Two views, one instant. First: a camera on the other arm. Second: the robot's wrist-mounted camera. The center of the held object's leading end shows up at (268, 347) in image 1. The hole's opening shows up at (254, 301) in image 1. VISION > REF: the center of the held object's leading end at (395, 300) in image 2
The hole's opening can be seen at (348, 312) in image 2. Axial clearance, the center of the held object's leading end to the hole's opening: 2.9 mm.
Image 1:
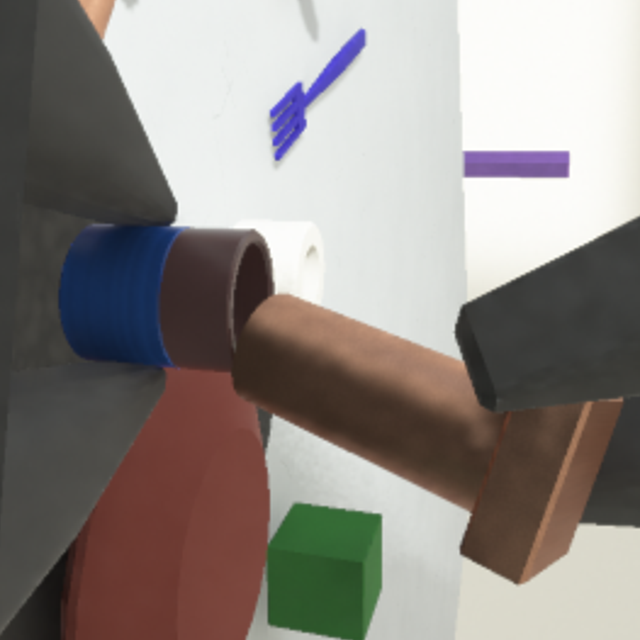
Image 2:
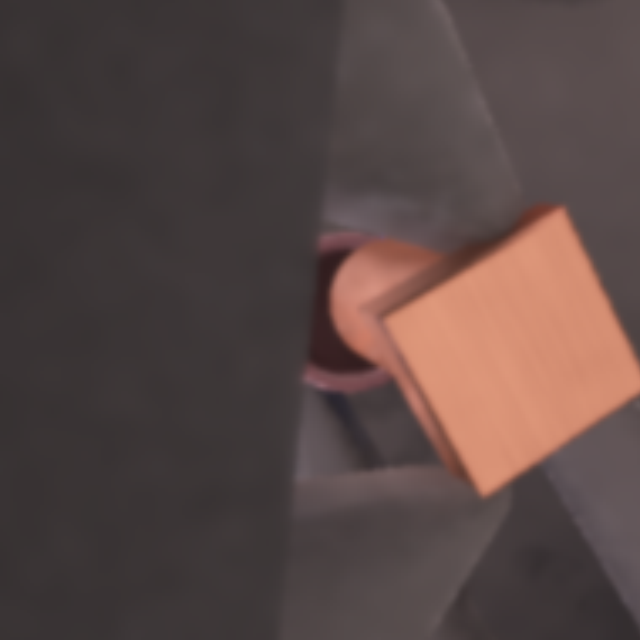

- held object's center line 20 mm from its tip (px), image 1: (402, 406)
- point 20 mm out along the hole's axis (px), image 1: (403, 311)
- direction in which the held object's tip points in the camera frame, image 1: [-0.79, -0.30, 0.53]
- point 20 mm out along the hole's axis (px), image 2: (320, 320)
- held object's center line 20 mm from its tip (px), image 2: (448, 322)
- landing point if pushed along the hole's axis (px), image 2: (397, 299)
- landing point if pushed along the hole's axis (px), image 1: (247, 345)
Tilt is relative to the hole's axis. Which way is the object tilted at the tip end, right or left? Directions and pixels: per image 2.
Left
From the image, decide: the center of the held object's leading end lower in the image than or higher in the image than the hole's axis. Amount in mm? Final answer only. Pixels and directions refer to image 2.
1.6 mm higher
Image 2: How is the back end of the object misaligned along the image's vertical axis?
Tilted down
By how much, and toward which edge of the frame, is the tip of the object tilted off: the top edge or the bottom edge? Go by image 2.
5° toward the top edge
